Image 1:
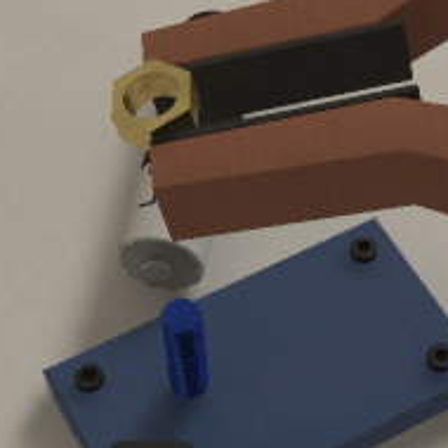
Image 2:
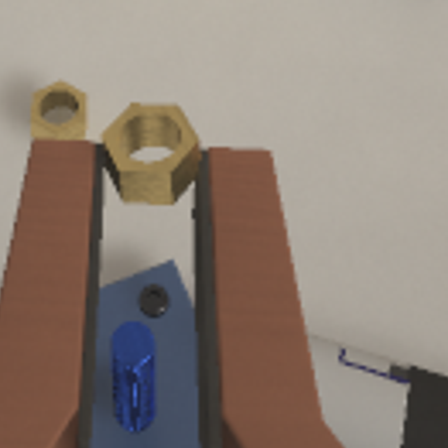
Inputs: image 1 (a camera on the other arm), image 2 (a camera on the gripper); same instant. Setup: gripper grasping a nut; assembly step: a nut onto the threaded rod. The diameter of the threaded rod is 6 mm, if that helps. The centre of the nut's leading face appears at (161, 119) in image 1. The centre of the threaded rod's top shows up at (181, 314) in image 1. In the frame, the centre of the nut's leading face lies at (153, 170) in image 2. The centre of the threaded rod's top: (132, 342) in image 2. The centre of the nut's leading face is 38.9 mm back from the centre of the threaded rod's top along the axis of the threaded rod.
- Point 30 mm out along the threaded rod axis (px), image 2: (127, 213)
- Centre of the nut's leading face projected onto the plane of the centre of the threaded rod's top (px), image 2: (156, 344)
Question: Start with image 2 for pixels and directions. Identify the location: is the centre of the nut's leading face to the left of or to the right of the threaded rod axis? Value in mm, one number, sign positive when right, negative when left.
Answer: +3.1
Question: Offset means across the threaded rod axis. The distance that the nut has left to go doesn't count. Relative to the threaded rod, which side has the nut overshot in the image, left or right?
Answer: Right
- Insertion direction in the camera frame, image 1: [-0.03, 0.61, 0.79]
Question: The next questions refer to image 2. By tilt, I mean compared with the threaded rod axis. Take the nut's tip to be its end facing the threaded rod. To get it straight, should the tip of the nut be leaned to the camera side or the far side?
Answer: Lean it 10° to the far side.
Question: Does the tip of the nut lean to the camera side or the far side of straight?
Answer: It leans to the camera side, by 10°.
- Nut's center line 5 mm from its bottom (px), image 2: (149, 137)
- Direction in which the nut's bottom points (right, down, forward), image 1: [0.14, 0.53, 0.83]
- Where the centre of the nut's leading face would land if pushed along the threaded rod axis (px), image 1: (181, 296)
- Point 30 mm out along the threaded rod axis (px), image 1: (166, 183)
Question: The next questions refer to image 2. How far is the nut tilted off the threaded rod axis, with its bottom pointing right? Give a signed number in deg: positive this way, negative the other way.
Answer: +3
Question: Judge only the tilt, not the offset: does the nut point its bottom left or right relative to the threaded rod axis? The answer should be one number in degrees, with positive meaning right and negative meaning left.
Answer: +3
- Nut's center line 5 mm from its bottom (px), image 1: (151, 95)
